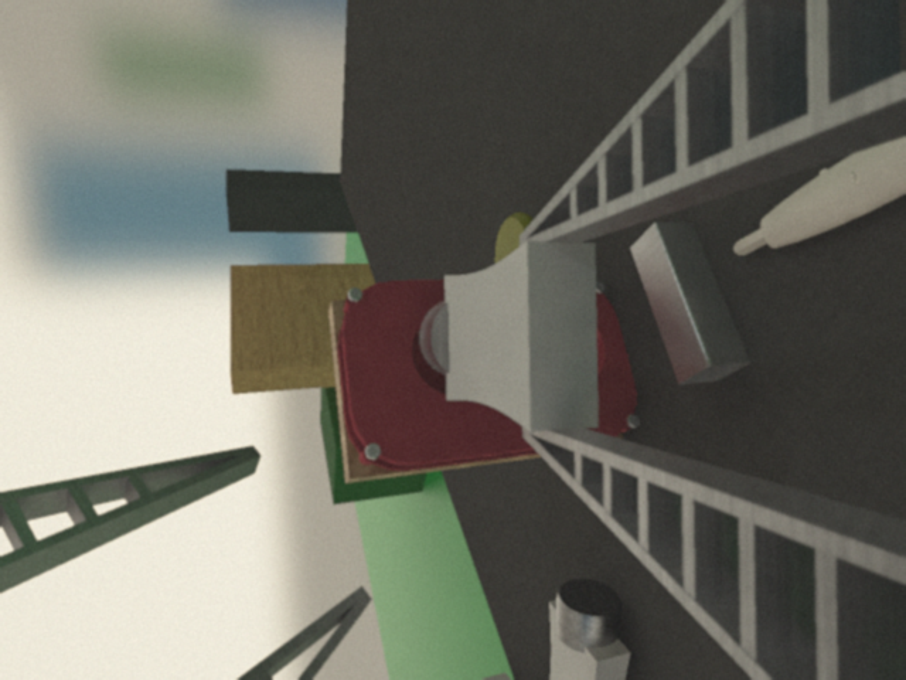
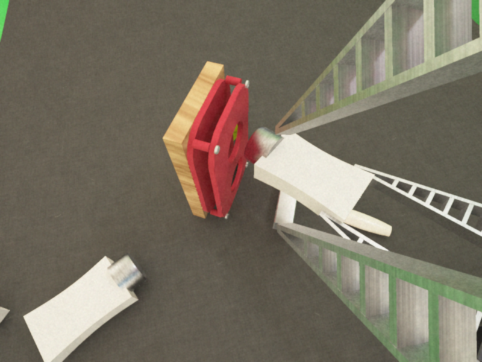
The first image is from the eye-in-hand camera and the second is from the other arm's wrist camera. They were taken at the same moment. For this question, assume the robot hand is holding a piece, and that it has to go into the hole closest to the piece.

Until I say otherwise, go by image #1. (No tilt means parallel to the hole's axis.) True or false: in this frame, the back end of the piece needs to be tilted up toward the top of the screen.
True
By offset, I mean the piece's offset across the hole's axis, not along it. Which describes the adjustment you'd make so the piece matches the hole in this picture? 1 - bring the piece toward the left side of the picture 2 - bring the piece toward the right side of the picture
2
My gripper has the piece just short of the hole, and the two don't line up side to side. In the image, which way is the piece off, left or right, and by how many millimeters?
Left, 4 mm
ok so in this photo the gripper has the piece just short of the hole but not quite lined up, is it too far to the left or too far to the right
too far to the left
